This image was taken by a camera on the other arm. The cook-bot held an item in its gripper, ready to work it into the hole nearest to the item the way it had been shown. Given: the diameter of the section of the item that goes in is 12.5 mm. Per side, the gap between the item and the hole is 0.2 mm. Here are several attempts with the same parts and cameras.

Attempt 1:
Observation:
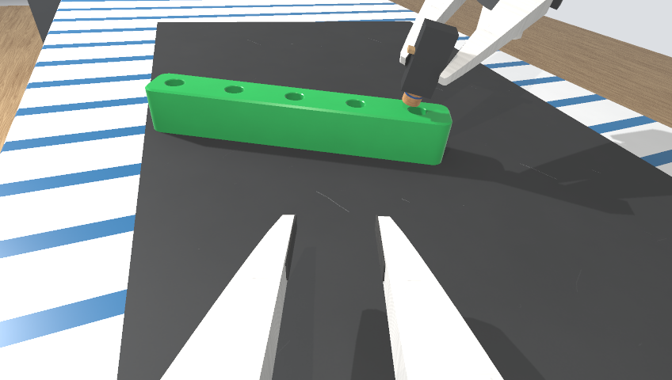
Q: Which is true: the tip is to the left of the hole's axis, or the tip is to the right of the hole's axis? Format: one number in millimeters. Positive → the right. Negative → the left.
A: -5.8

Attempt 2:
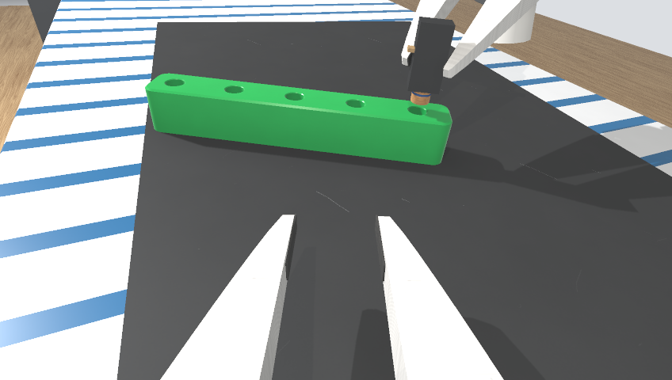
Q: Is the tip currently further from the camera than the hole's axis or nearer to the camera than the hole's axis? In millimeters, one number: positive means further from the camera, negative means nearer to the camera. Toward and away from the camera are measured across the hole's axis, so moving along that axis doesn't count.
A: 0.0
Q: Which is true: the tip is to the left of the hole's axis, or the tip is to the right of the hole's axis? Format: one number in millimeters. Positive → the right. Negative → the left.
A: 0.0

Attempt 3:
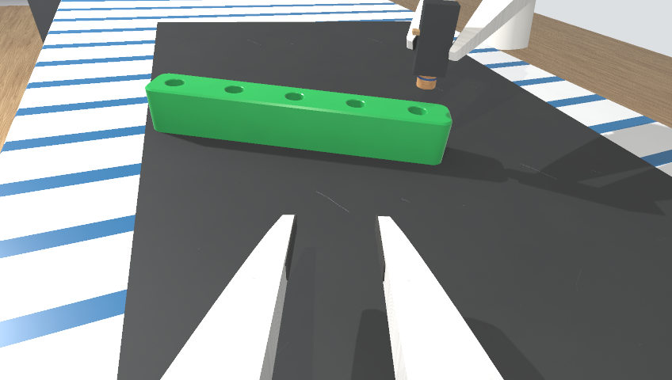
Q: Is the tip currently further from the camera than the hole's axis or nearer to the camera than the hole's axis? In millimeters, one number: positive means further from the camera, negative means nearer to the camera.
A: 3.8
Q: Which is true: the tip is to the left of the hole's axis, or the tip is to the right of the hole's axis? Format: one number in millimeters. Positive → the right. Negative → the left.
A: 1.7

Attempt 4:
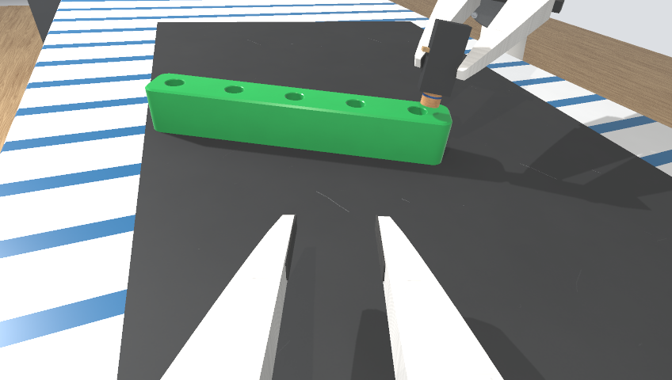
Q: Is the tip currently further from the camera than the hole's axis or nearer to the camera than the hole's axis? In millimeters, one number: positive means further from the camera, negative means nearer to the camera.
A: -2.5
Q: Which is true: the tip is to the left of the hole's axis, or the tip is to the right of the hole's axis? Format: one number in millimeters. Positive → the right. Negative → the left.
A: 6.8
